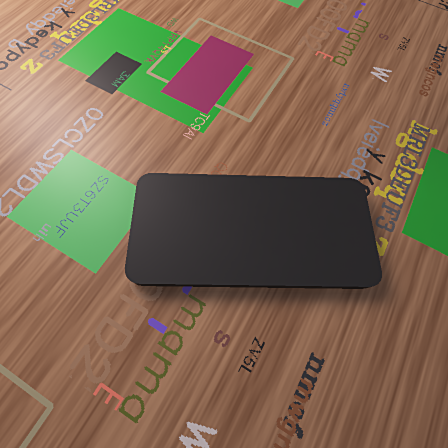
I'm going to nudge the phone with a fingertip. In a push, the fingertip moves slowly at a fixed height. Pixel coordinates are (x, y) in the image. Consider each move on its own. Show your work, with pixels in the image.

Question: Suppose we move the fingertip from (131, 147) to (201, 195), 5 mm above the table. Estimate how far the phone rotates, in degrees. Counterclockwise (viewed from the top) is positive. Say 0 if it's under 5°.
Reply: Center of mass: (252, 228)
Looking along the push, its line passes 2 mm right of the center of mass.
The fingertip meets that side 54° from head-on, so it slides along it, and the force ends up right of the center of mass.
That turns it counterclockwise.
Answer: 10

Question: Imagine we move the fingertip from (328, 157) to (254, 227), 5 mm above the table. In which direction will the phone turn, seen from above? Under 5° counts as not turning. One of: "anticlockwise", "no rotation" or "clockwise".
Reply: Center of mass: (252, 228)
Looking along the push, its line passes 1 mm left of the center of mass.
The fingertip meets that side 45° from head-on, so it slides along it, and the force ends up left of the center of mass.
That turns it clockwise.
Answer: clockwise

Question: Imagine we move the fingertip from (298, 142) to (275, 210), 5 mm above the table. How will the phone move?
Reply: Center of mass: (252, 228)
Looking along the push, its line passes 11 mm left of the center of mass.
Pushing on the left turns it clockwise.
Answer: It slides, and turns clockwise by about 10° (seen from above).

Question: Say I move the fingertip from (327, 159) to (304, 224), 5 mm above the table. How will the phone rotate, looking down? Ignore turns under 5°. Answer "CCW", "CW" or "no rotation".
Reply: Center of mass: (252, 228)
Looking along the push, its line passes 31 mm left of the center of mass.
Pushing on the left turns it clockwise.
Answer: CW

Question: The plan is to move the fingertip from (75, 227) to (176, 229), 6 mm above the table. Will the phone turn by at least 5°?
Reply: Center of mass: (252, 228)
Looking along the push, its line passes 2 mm right of the center of mass.
That leaves almost no lever to turn it.
Answer: No.

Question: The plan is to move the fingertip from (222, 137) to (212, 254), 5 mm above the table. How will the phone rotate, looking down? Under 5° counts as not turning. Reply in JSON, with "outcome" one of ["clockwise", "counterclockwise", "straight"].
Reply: Center of mass: (252, 228)
Looking along the push, its line passes 26 mm right of the center of mass.
Pushing on the right turns it counterclockwise.
Answer: {"outcome": "counterclockwise"}
